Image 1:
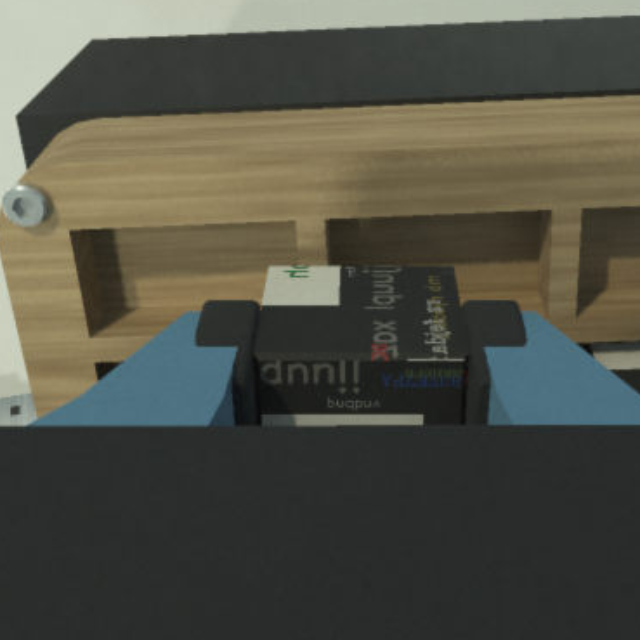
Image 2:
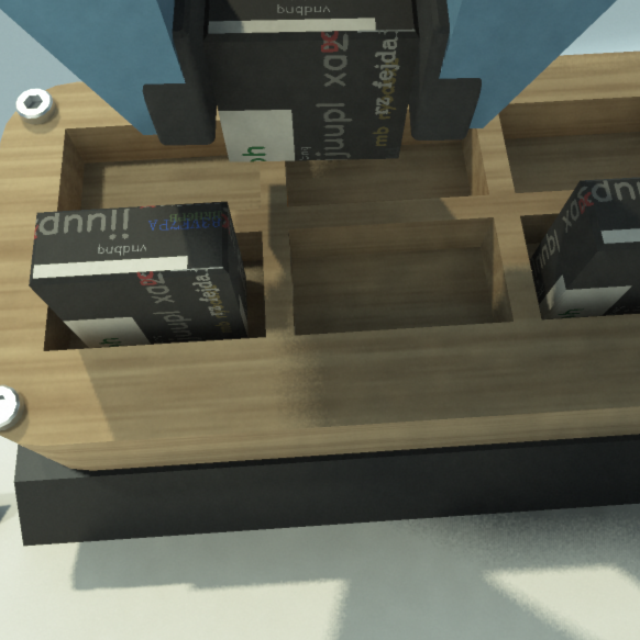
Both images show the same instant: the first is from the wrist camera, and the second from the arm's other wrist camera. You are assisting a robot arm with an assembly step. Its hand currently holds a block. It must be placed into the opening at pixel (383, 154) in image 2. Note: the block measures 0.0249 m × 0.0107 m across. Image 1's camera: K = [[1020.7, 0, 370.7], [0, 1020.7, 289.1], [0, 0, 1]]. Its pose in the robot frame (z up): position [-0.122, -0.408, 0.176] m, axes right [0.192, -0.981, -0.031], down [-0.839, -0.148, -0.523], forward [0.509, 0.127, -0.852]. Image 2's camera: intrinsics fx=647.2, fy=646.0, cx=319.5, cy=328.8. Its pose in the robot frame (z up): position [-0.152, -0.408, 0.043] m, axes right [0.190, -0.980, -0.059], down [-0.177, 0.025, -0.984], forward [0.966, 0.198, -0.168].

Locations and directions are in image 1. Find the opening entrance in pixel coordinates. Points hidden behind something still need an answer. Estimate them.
[439, 270]

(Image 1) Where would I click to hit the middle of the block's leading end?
[361, 298]

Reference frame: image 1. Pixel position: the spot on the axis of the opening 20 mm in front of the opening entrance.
[449, 340]

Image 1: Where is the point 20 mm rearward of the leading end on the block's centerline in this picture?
[361, 376]

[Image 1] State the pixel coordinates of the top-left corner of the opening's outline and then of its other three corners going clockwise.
[324, 219], [552, 209], [547, 320], [331, 328]

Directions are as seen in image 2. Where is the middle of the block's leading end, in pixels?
[313, 133]

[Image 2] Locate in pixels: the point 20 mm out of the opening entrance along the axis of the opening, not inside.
[395, 61]

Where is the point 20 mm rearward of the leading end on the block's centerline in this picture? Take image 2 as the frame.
[311, 28]

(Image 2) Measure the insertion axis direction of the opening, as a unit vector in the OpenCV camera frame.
[0.00, 0.37, 0.93]

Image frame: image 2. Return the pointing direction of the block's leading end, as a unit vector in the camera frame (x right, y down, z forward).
[0.01, 0.37, 0.93]

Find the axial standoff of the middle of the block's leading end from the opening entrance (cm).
0.68 cm

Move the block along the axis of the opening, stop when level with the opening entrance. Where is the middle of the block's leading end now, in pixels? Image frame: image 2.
[314, 161]

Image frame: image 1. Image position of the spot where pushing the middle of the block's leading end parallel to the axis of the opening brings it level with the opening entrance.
[361, 277]

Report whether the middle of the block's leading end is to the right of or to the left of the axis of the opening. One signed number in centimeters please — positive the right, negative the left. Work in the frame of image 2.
-1.10

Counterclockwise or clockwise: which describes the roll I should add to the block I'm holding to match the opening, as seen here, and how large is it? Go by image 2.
Counterclockwise, 3°.

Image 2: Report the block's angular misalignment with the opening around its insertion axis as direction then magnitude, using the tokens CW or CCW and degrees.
CW 3

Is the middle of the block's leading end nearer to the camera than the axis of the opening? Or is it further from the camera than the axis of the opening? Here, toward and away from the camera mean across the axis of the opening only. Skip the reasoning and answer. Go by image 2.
Nearer

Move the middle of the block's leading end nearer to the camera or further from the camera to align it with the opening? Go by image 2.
Further
